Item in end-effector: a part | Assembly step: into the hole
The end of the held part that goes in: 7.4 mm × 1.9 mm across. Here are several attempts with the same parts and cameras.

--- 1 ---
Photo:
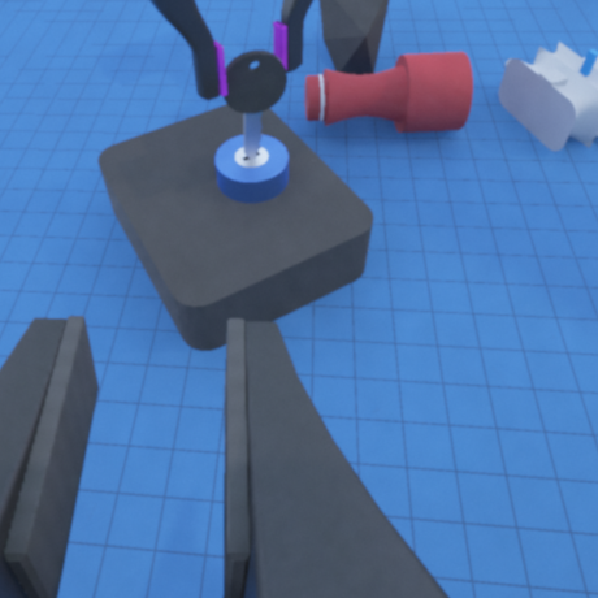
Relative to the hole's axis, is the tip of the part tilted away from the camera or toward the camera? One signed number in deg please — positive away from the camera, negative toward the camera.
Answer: -1
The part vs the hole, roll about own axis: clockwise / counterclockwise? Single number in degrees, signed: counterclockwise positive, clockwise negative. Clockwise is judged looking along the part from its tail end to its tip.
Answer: -14
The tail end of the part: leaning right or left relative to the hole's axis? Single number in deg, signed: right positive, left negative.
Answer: 3
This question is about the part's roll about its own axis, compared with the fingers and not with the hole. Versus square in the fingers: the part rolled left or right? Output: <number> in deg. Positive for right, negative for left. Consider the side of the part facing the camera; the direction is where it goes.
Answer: -14
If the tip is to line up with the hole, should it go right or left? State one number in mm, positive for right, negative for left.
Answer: -0.6
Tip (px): (253,157)
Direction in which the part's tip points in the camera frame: [0.00, 0.69, 0.73]
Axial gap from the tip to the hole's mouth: 0.2 mm

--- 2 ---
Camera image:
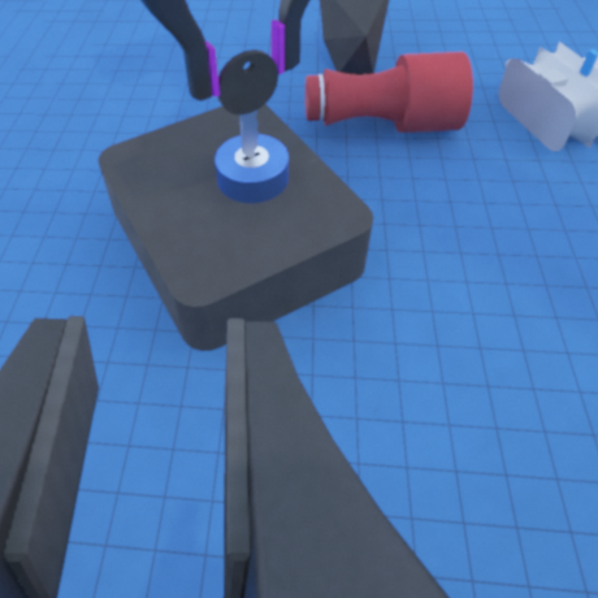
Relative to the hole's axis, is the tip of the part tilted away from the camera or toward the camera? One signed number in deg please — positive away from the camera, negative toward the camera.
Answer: 0
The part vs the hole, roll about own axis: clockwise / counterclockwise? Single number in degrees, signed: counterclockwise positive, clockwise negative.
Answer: 0
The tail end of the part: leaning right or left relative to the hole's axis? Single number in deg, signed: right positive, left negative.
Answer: 0
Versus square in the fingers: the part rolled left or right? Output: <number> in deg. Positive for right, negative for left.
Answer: 0
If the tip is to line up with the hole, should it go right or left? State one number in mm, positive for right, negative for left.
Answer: 0.0
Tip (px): (251,156)
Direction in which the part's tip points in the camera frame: [0.05, 0.67, 0.74]
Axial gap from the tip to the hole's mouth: 0.1 mm

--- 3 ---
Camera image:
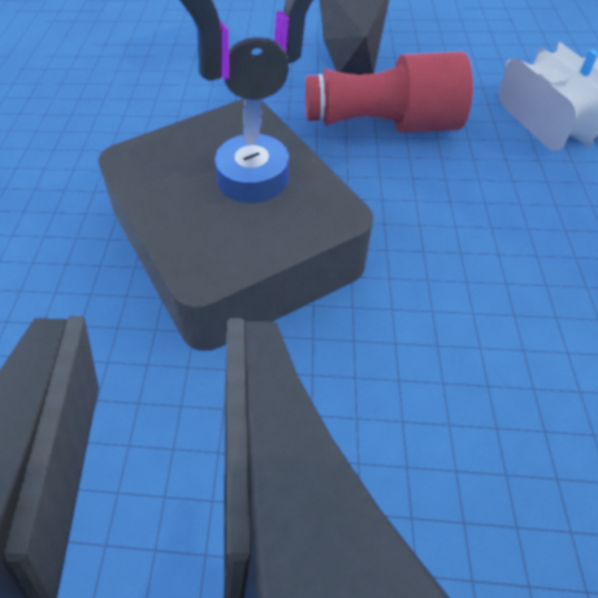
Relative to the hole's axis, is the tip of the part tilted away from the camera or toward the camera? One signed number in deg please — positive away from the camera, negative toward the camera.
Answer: 0
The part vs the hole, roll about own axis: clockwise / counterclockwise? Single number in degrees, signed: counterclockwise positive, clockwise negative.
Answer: -23
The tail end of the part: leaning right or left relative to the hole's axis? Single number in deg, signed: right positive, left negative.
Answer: 4
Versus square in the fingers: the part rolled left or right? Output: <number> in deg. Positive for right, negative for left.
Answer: -18
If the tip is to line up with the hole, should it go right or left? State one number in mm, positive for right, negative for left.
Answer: -0.5
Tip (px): (252,143)
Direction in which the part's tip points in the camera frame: [-0.02, 0.67, 0.74]
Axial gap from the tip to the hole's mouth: 2.3 mm

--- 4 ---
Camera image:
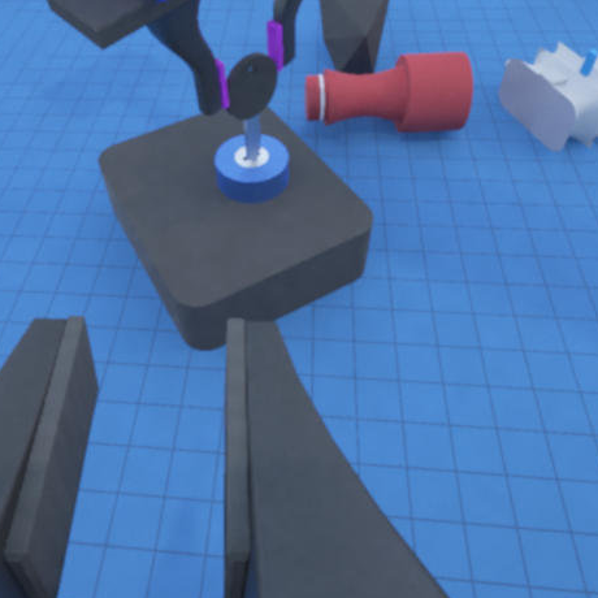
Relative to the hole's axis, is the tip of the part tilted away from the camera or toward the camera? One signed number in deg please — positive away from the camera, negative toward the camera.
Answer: 0
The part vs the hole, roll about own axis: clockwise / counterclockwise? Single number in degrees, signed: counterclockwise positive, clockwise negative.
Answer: 14
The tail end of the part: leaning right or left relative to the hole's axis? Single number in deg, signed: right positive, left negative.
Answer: 0
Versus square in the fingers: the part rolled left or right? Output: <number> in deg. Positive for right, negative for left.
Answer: 0
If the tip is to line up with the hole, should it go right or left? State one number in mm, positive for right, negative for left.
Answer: -1.1
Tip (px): (254,160)
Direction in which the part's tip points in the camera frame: [0.05, 0.67, 0.74]
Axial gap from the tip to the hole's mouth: 0.1 mm

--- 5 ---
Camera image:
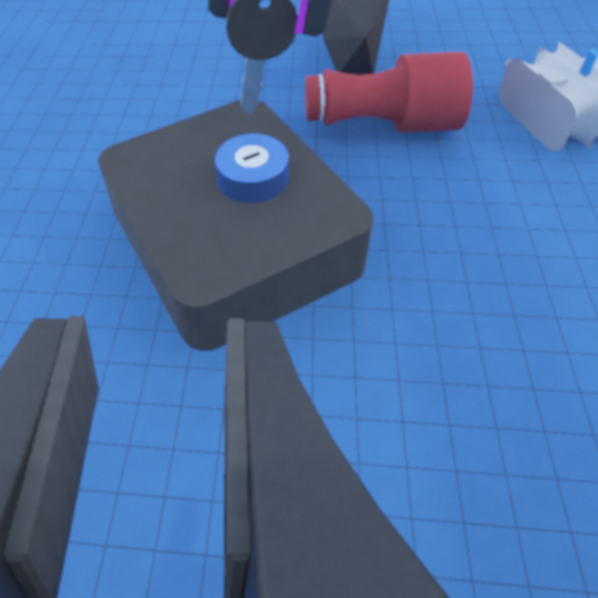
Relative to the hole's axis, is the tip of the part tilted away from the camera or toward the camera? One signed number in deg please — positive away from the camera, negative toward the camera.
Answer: -4
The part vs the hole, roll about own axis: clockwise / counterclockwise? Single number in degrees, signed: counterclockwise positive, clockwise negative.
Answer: -22
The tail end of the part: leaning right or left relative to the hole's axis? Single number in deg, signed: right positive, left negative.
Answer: 10
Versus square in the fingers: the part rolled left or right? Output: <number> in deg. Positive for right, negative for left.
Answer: 17
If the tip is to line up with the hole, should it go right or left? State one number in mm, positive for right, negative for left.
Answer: -0.1
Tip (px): (249,112)
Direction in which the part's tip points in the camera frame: [-0.11, 0.71, 0.69]
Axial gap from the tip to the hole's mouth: 21.2 mm

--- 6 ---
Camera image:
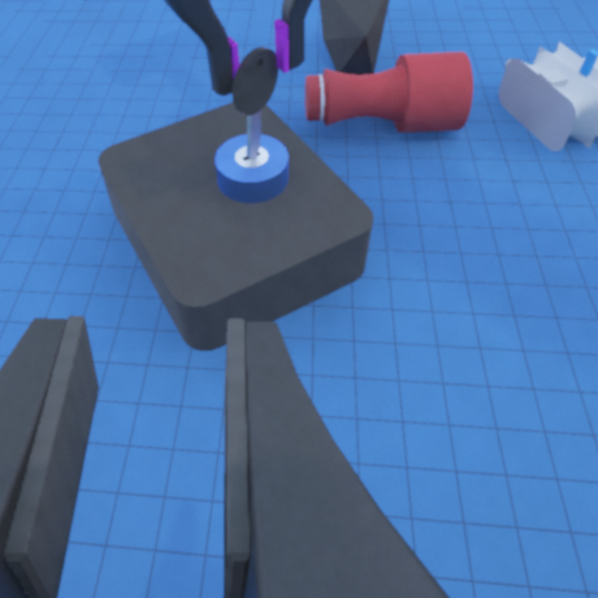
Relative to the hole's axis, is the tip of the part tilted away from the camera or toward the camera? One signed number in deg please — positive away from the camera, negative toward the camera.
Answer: -4
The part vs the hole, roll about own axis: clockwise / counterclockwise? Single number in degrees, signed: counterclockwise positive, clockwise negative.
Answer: 24
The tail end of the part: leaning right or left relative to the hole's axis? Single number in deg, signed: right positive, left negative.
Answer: 4
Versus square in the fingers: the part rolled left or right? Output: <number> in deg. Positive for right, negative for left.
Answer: 24
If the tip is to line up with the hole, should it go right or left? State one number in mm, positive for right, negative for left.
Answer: -0.9
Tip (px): (253,158)
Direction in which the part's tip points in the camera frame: [-0.01, 0.72, 0.70]
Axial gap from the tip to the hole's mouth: 0.3 mm

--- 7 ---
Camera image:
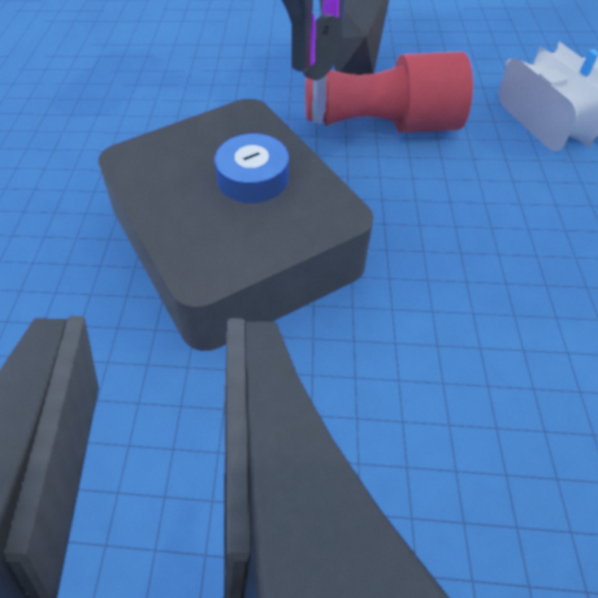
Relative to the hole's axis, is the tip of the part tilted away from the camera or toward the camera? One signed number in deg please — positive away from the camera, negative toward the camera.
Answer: -3
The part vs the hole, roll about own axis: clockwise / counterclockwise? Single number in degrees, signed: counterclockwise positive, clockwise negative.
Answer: 22
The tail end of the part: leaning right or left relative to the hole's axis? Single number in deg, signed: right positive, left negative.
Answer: -1
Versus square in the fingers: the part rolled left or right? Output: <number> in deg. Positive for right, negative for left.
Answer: -13
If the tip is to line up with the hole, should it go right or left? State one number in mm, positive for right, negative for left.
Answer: -27.7
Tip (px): (319,122)
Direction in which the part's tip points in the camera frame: [0.07, 0.70, 0.71]
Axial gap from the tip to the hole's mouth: 0.2 mm

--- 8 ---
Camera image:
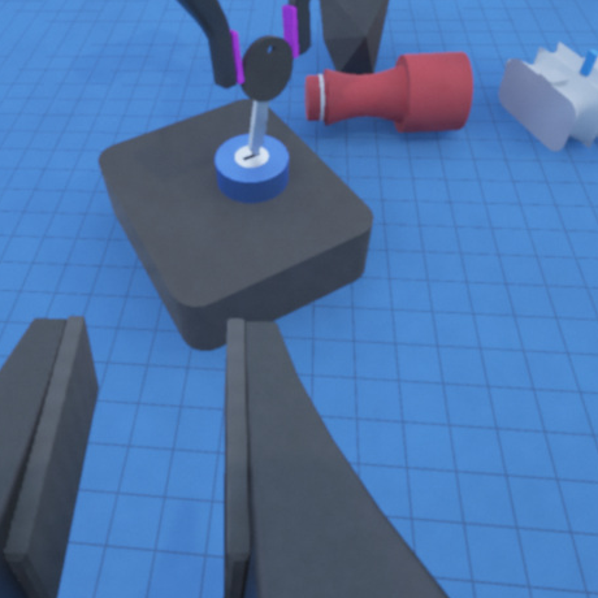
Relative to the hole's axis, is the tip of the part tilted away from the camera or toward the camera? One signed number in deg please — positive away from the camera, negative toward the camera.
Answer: -17
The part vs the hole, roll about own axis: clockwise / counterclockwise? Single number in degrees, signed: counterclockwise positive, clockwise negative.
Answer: 10
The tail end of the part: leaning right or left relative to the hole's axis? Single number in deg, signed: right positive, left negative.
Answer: 10
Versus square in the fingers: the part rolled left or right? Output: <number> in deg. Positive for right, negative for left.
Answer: 1
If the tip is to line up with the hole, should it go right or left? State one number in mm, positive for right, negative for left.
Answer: -1.7
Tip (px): (255,154)
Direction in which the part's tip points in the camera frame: [-0.11, 0.85, 0.51]
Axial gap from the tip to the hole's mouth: 1.7 mm
